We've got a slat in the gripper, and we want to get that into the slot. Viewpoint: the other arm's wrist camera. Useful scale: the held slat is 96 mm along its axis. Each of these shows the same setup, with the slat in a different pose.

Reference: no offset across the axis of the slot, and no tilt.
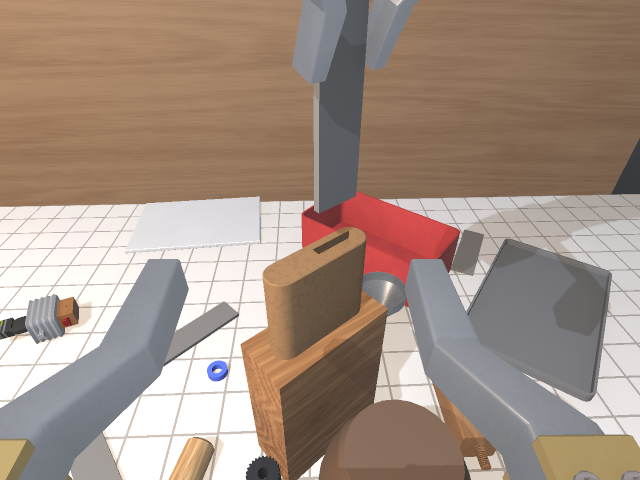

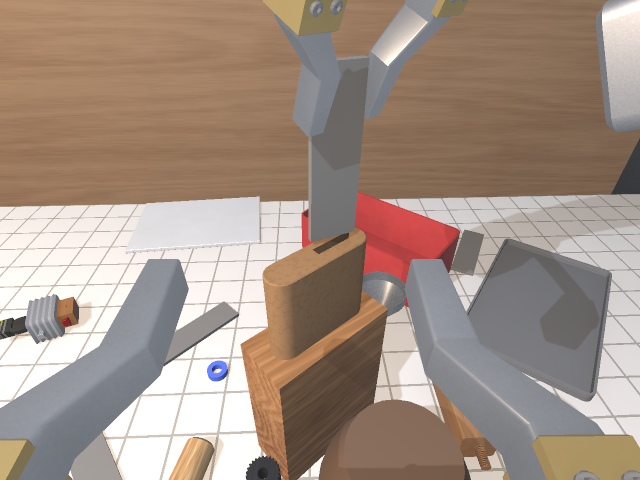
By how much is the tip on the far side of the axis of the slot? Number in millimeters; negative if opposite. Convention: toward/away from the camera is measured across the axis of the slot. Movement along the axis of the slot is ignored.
1.8
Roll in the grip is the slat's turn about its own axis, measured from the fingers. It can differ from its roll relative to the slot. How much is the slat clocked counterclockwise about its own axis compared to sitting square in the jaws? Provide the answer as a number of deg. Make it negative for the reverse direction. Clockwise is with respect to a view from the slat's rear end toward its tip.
-16
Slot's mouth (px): (334, 241)
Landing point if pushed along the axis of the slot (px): (331, 239)
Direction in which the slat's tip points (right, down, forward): [-0.02, 0.80, 0.61]

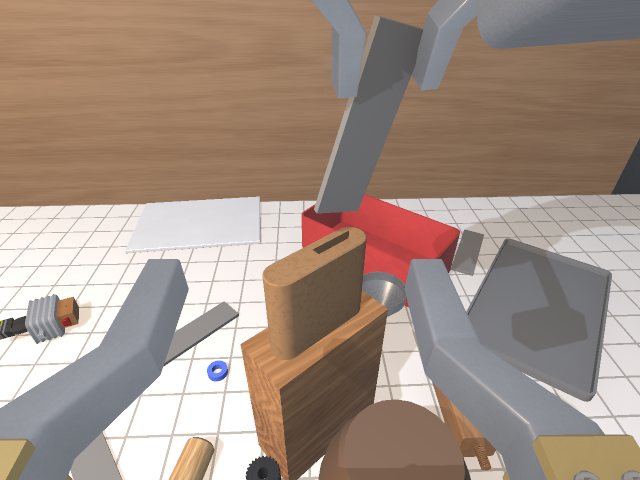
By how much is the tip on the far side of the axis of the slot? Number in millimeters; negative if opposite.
2.2
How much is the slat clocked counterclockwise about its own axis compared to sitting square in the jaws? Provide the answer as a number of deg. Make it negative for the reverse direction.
15
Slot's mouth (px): (334, 241)
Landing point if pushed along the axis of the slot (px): (335, 239)
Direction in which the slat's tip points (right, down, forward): [-0.27, 0.78, 0.56]

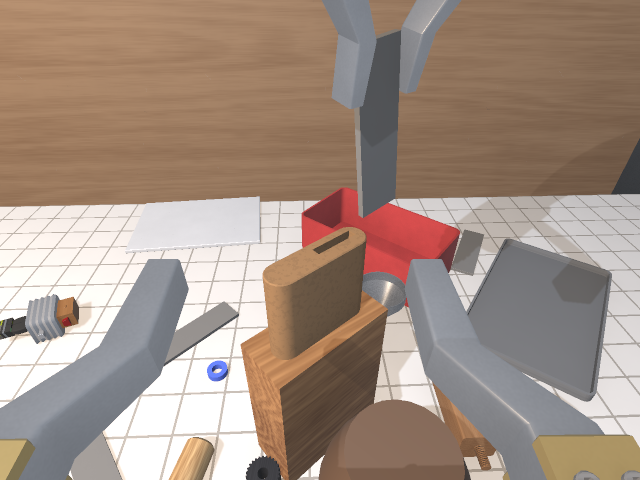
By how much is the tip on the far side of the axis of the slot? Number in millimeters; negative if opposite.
24.4
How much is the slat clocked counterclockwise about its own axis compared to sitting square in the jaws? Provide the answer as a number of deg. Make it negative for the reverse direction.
-3
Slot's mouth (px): (334, 241)
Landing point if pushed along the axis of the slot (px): (375, 221)
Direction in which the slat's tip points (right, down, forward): [0.10, 0.75, 0.65]

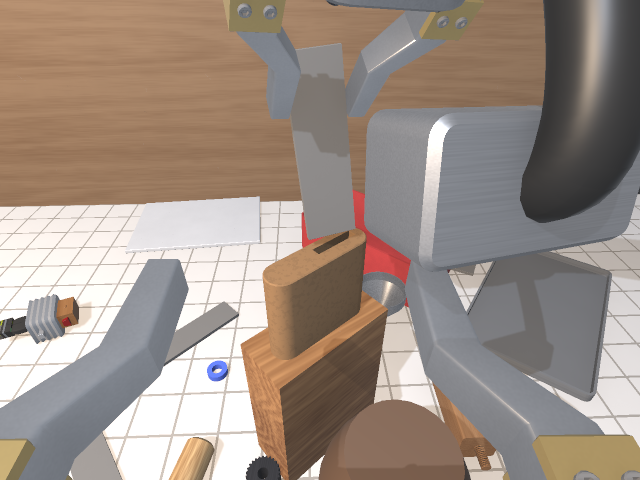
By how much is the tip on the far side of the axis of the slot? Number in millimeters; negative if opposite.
-2.2
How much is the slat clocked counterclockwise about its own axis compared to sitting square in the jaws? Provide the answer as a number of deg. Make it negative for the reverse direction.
-2
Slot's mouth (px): (334, 241)
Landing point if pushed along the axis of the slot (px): (331, 243)
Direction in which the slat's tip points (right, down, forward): [0.11, 0.86, 0.49]

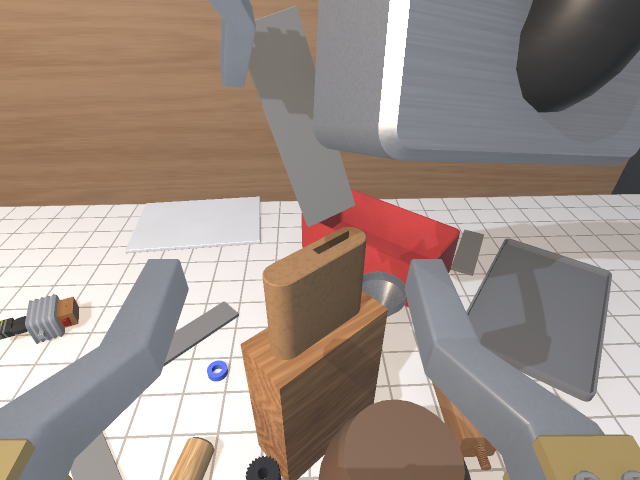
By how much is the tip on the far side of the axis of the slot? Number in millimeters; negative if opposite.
-9.1
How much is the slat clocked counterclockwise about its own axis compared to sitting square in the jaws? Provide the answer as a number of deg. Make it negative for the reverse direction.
-1
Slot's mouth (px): (334, 241)
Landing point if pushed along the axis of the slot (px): (330, 251)
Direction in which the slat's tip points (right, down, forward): [0.30, 0.82, 0.48]

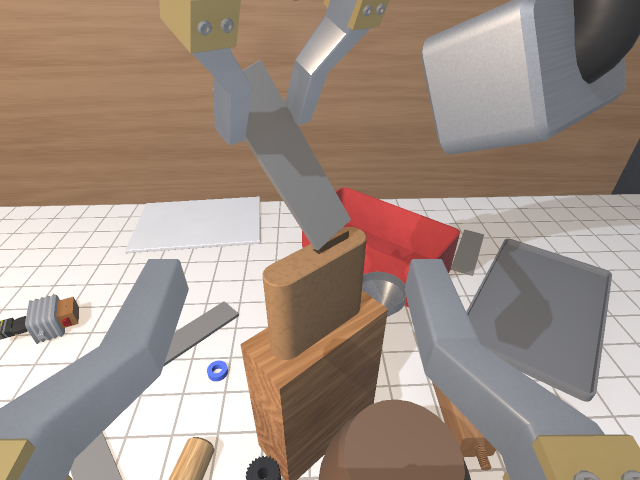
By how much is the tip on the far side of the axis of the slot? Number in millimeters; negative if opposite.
-4.0
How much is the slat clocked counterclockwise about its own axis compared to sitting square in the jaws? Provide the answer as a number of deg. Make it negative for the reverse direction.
-4
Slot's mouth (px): (334, 241)
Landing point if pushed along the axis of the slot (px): (332, 245)
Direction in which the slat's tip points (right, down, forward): [0.48, 0.77, 0.41]
